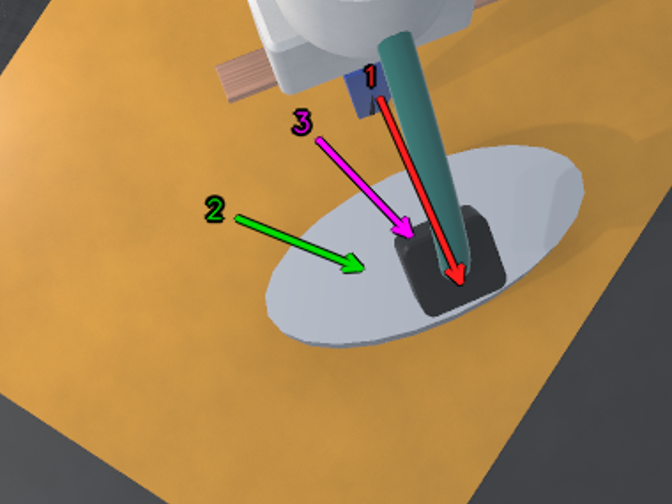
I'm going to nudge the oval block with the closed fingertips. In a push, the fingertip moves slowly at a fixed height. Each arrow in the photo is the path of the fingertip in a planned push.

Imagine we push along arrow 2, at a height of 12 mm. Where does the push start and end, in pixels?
From (237, 218) to (360, 268)

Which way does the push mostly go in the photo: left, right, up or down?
right

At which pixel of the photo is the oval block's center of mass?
(424, 249)

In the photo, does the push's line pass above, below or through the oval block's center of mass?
Below it

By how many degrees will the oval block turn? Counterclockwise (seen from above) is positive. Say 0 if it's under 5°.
13
